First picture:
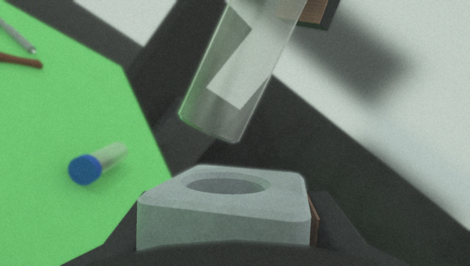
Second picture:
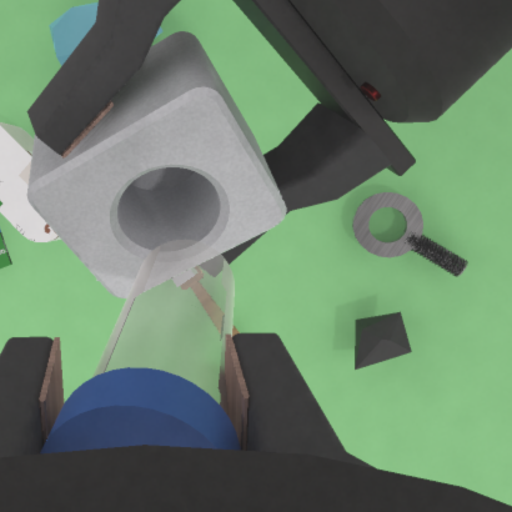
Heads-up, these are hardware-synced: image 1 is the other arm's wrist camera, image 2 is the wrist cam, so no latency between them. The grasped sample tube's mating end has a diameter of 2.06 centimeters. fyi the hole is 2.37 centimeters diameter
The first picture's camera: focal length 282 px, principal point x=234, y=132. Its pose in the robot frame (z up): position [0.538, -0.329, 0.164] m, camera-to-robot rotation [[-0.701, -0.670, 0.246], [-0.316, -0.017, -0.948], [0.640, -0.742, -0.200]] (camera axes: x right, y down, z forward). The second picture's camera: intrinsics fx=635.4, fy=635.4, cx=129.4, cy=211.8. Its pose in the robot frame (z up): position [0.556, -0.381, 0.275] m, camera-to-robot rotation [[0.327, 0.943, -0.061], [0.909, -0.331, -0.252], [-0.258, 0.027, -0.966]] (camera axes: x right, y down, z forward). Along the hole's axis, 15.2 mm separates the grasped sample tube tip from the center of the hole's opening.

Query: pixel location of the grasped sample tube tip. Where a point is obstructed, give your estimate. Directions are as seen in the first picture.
x=208, y=129
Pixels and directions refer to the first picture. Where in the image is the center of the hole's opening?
x=225, y=181
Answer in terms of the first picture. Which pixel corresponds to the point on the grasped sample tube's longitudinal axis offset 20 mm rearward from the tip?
x=235, y=70
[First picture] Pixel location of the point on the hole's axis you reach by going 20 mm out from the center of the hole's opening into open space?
x=229, y=115
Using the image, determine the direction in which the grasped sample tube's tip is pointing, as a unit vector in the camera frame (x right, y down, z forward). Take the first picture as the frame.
[-0.43, 0.90, 0.10]
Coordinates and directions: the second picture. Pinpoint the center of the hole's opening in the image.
x=169, y=216
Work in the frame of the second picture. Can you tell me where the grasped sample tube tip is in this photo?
x=186, y=283
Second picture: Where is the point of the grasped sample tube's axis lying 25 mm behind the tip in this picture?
x=172, y=339
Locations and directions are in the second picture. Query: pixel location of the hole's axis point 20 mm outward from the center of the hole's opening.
x=180, y=274
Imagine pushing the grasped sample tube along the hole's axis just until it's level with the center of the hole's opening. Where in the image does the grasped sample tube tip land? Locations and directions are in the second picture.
x=177, y=239
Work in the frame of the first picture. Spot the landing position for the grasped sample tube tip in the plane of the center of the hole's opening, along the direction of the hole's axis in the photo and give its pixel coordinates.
x=205, y=178
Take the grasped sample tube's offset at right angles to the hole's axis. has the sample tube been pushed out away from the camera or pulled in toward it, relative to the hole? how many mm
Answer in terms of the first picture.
pushed out away from the camera, 3.5 mm
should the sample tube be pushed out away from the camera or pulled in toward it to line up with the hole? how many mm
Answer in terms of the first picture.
pulled in toward the camera, 3.5 mm
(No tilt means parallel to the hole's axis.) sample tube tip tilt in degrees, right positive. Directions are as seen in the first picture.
-22.6
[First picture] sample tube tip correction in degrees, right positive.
22.6
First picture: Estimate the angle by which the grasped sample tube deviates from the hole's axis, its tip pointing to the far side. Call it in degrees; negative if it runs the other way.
4.1
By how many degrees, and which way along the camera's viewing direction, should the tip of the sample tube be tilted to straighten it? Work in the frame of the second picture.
20.9° toward the camera
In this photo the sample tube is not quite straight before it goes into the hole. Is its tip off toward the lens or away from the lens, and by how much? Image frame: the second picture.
Away from the lens, 20.9°
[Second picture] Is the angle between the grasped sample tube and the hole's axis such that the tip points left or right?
right
